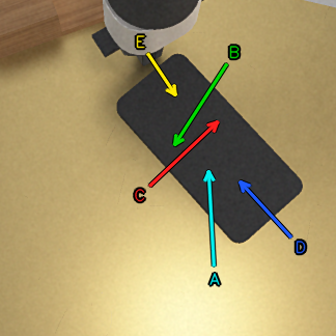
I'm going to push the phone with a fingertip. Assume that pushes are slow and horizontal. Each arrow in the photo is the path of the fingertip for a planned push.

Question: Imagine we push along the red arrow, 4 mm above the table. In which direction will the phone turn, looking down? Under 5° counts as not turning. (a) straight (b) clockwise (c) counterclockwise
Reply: b
